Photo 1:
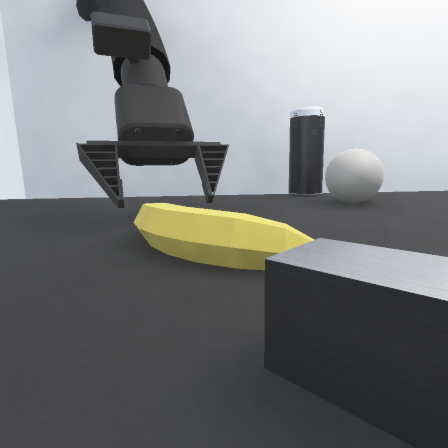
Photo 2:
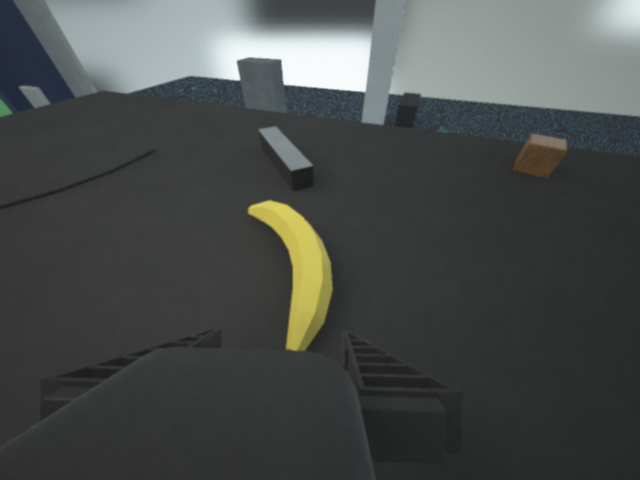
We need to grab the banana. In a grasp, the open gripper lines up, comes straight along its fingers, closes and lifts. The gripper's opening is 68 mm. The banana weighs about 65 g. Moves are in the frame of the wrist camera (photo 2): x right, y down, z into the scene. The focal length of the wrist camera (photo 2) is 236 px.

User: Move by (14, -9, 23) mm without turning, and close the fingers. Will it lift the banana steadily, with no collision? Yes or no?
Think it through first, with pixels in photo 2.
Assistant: Open fingertips: (257, 310) and (359, 312)
Their height above the table: 11 mm
Way in: clear.
The fingers overlap it by 13 mm from their tips.
Width at the pads: 23 mm
Once gripped, the pads press on it about 10° from head-on.
Weight: about 65 g
Center of mass: (296, 249)
The pads can hold that.
Answer: Yes

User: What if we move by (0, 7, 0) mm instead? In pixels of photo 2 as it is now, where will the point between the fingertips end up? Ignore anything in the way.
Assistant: (281, 351)
